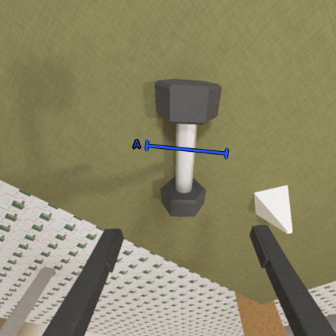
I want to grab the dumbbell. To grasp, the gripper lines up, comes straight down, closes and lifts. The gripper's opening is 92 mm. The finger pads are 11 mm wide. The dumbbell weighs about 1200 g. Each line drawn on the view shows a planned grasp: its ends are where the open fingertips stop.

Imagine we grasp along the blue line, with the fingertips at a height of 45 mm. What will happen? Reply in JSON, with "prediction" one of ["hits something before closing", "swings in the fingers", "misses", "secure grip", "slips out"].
{"prediction": "misses"}
